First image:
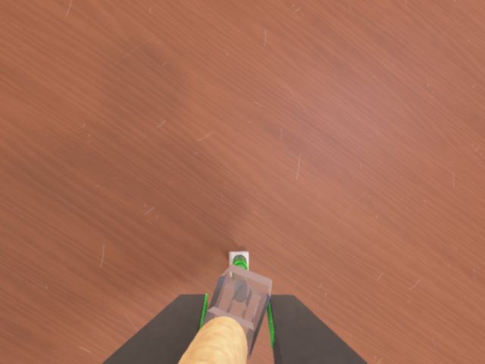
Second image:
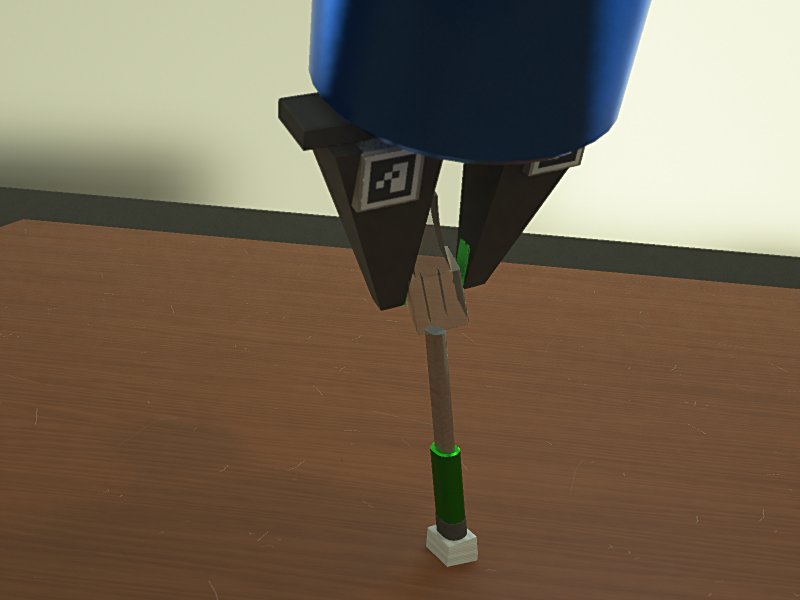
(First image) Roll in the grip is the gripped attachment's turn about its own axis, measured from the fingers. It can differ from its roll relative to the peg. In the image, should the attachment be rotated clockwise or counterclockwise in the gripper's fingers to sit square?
counterclockwise
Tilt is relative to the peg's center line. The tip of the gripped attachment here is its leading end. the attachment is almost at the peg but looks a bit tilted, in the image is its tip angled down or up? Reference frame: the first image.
its tip is angled up.
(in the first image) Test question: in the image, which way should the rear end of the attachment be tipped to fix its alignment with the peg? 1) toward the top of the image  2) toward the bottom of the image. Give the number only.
1
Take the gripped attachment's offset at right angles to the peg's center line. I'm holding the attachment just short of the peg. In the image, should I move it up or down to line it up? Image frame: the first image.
up
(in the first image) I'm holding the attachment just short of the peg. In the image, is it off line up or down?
down
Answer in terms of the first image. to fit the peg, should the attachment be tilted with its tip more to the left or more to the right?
left
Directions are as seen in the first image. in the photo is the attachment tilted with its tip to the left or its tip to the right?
right
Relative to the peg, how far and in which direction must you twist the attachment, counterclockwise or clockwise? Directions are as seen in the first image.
Twist it 19° counterclockwise.
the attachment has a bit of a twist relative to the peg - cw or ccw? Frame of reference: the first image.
cw
